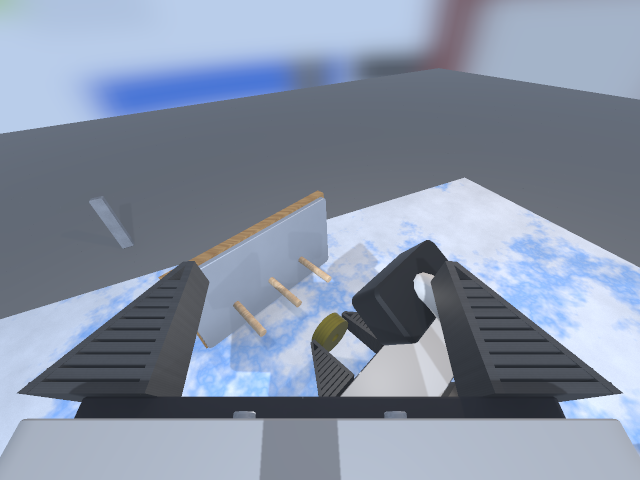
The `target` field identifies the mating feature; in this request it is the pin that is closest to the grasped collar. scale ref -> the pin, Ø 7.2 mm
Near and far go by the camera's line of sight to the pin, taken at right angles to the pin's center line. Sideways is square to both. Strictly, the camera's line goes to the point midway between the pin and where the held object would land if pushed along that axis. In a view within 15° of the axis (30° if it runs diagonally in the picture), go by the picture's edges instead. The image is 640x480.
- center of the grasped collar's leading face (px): (325, 328)
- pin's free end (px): (299, 304)
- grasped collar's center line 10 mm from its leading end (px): (333, 335)
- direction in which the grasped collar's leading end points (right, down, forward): [-0.71, -0.46, 0.54]
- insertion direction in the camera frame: [-0.70, -0.43, 0.56]
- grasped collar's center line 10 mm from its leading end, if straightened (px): (333, 335)
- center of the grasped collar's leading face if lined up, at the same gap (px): (325, 327)
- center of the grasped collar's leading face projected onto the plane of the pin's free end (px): (298, 304)
